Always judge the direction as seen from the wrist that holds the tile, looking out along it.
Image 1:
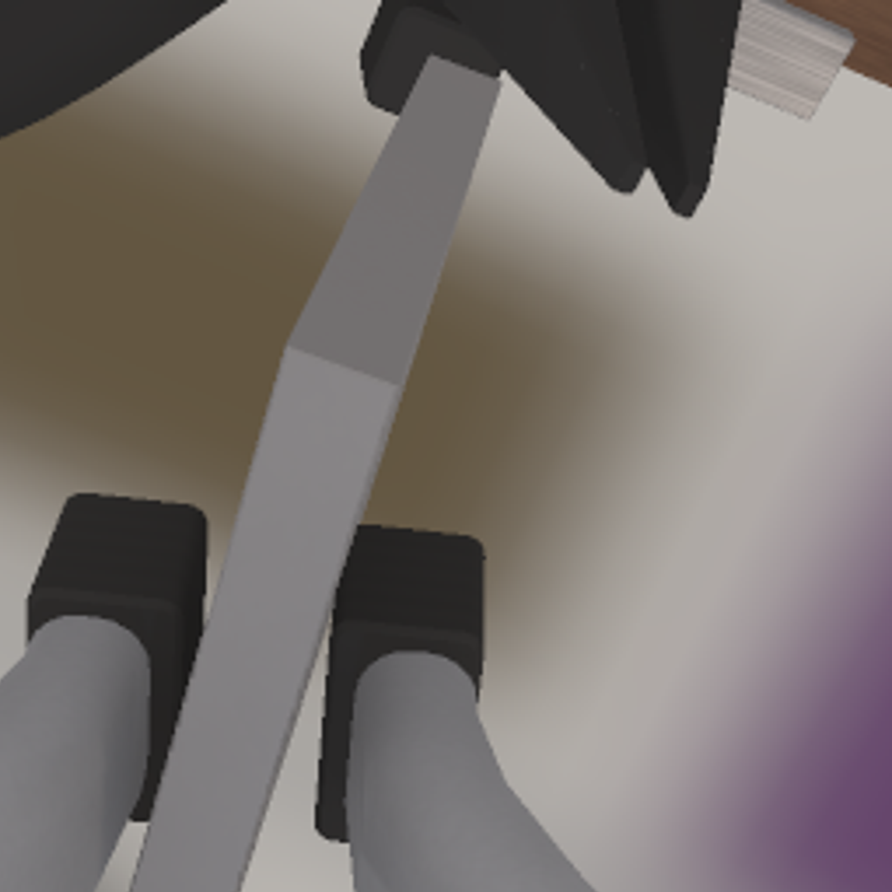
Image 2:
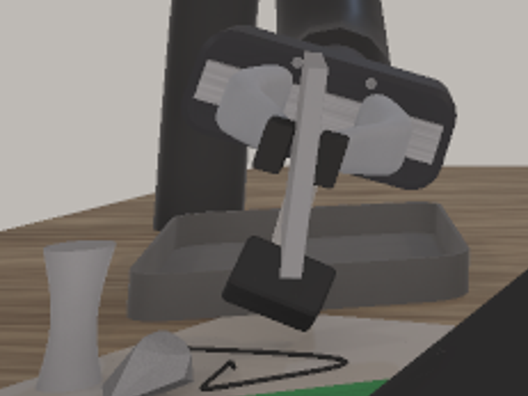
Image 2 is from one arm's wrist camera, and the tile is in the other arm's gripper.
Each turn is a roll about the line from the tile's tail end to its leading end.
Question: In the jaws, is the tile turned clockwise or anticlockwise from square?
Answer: Clockwise
